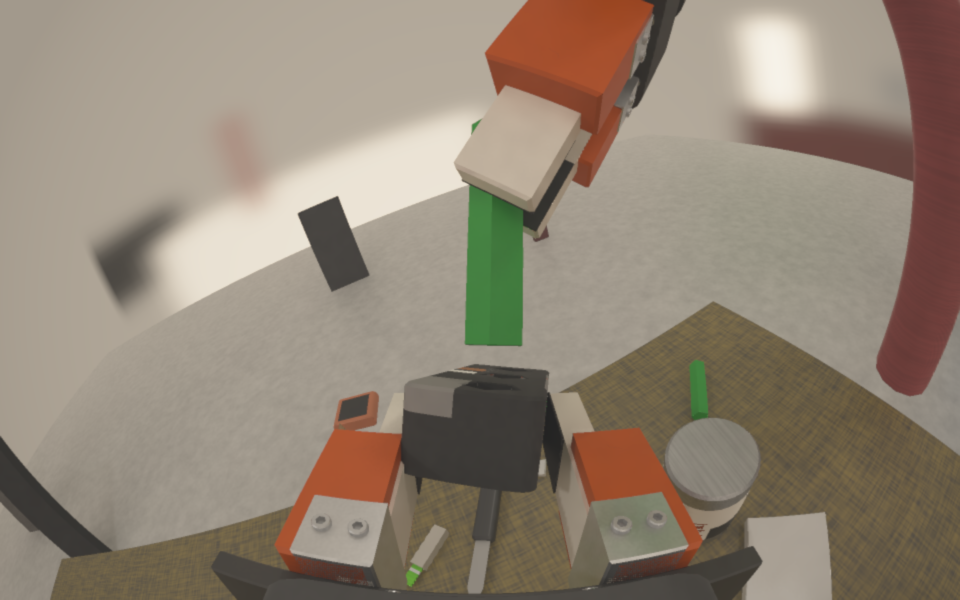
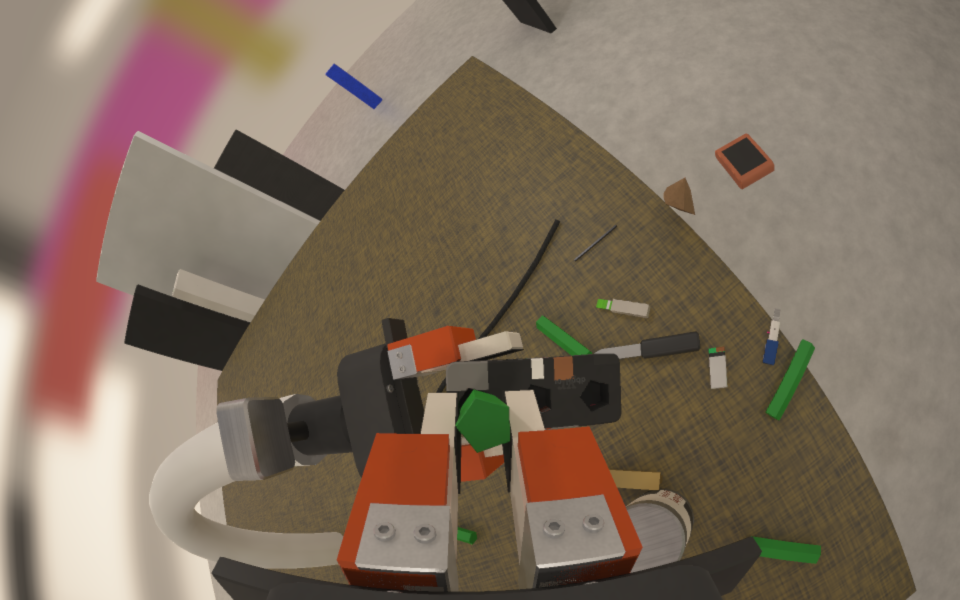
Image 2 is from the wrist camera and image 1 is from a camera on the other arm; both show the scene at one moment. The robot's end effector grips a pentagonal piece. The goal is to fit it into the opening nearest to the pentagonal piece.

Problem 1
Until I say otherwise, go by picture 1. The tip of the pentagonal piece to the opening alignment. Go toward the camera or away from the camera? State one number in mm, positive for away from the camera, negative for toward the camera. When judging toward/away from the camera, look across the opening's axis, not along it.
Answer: -2.5

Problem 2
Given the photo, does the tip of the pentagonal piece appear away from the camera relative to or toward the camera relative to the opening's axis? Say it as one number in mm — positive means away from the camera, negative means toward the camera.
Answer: +2.5

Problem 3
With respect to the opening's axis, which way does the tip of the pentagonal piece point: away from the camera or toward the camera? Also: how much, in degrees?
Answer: 1 degree toward

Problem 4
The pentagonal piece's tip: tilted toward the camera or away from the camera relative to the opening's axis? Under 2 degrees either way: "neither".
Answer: neither

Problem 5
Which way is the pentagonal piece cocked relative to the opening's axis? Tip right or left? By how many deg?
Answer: 4 degrees right

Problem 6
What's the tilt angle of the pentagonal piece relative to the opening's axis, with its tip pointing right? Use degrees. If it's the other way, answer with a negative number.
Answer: +4

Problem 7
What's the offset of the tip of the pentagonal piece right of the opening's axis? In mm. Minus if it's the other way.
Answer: +0.1

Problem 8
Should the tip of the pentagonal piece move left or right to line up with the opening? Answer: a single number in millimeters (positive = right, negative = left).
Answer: -0.1
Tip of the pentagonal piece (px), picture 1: [494, 345]
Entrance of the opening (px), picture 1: [490, 385]
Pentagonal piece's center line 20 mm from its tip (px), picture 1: [496, 274]
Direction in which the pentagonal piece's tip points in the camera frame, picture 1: [-0.02, 0.99, -0.12]
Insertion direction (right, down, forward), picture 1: [-0.08, 0.99, -0.10]
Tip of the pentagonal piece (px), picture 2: [479, 406]
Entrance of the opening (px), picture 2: [474, 404]
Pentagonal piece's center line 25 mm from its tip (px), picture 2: [481, 411]
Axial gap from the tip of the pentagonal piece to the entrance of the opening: 11.0 mm
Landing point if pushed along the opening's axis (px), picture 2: [479, 403]
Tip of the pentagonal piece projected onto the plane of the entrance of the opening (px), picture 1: [491, 384]

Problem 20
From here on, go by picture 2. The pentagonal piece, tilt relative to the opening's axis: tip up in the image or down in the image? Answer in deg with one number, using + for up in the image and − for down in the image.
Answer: -4

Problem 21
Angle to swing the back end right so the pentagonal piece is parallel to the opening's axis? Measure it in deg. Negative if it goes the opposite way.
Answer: 0
